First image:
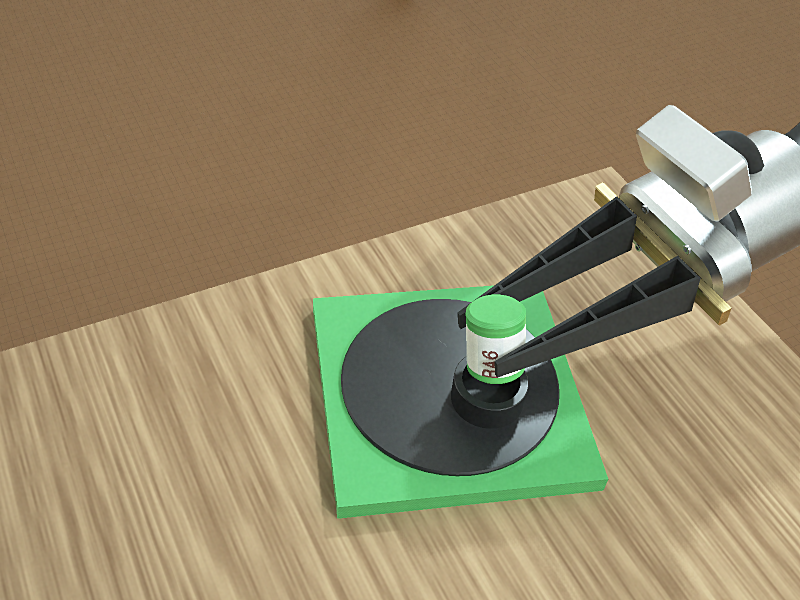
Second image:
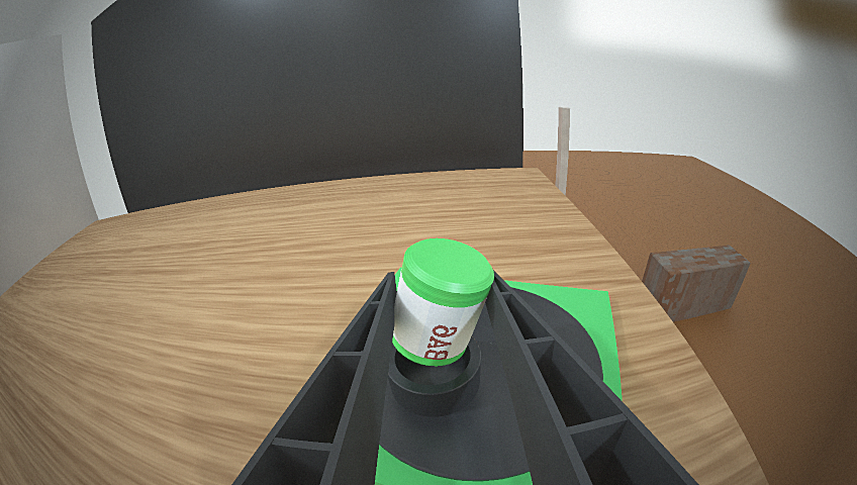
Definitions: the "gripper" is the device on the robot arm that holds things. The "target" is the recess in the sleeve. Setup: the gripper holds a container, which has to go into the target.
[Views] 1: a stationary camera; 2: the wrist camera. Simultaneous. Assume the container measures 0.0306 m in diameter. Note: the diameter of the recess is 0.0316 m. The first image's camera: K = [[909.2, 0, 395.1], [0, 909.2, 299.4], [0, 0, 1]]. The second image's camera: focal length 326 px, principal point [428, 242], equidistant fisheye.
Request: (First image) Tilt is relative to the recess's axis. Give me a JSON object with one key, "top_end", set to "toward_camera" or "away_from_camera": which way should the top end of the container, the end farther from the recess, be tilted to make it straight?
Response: {"top_end": "toward_camera"}

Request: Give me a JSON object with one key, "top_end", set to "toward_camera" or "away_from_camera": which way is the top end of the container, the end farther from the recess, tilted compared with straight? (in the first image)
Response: {"top_end": "away_from_camera"}

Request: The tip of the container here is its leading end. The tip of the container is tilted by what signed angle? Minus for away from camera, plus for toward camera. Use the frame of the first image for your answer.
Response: +13°

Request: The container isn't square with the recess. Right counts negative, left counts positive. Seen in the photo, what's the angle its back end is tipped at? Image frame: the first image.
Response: 10°

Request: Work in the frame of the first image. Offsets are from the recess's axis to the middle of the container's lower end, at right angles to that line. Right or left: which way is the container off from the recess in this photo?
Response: It's off to the right.

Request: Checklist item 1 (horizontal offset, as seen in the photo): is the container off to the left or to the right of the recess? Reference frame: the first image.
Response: Right

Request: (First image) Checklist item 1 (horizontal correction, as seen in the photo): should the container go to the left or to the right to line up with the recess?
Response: Left
